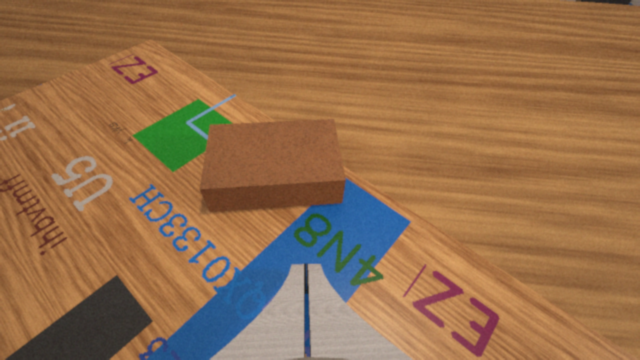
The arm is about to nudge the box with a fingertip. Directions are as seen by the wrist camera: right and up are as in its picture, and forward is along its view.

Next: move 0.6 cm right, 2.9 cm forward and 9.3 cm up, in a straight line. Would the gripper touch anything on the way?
No.

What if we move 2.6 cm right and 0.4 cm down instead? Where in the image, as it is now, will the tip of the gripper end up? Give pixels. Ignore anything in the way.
[362, 276]
